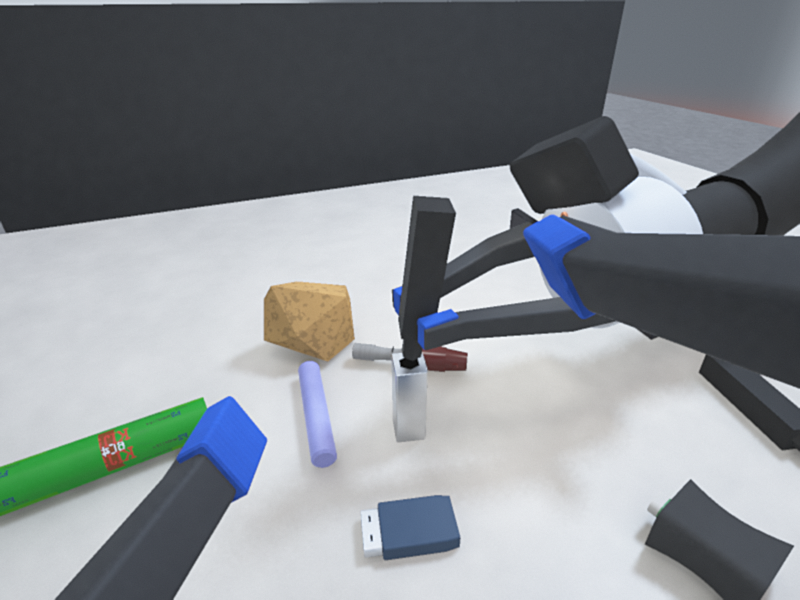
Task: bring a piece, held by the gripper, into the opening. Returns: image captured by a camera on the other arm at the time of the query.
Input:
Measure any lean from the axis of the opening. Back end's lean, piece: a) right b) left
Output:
a
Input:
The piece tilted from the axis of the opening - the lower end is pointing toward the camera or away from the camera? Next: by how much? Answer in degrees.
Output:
Away, 1°
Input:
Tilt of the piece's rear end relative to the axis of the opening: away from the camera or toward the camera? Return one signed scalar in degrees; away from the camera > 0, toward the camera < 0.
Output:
-1
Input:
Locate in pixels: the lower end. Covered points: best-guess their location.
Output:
(411, 353)
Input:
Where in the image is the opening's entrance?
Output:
(409, 362)
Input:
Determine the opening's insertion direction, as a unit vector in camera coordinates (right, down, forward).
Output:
[0.01, 0.85, 0.52]
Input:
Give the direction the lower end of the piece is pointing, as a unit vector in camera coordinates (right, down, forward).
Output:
[-0.11, 0.84, 0.54]
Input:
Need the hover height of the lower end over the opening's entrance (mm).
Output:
4.8 mm
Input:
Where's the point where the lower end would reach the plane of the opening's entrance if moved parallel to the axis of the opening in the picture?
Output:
(411, 361)
